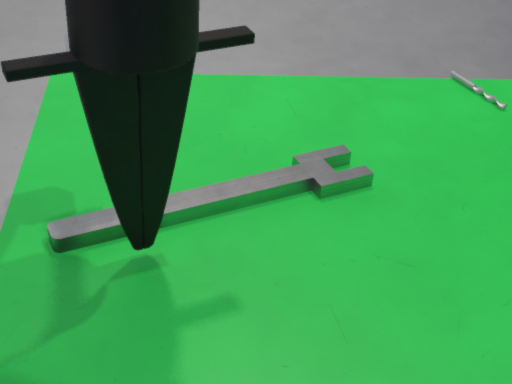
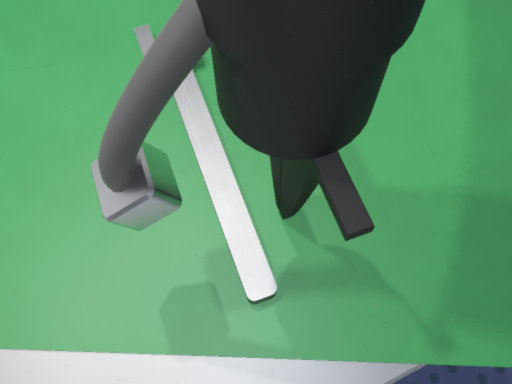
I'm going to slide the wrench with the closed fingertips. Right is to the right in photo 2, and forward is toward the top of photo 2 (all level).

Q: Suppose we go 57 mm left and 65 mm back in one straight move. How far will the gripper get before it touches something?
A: About 21 mm
